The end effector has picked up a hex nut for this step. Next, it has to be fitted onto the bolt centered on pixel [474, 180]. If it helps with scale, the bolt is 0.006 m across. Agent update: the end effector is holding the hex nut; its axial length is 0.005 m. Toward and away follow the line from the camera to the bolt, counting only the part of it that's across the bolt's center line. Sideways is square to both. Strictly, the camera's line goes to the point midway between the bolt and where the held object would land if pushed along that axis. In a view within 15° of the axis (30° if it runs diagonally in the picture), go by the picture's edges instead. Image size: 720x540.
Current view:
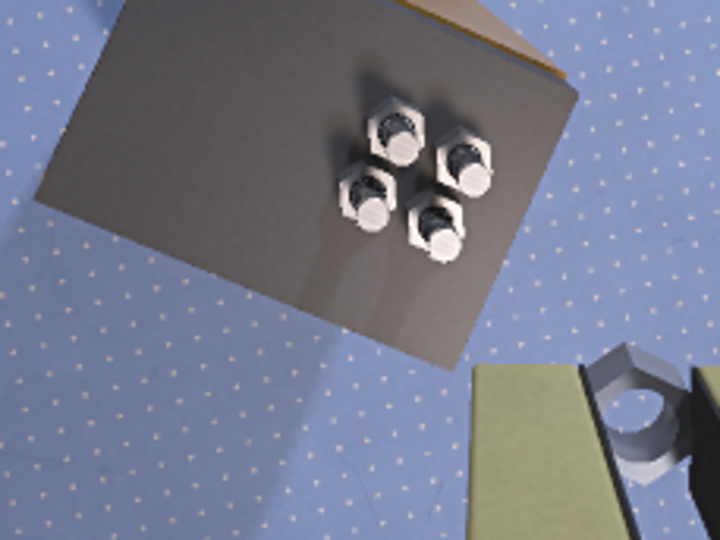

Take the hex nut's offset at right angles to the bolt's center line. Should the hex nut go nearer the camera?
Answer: No
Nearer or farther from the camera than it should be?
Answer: nearer
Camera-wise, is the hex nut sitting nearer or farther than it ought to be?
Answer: nearer
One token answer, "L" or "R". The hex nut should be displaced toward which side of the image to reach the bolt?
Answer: L
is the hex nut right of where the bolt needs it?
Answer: yes
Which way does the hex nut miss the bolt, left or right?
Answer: right
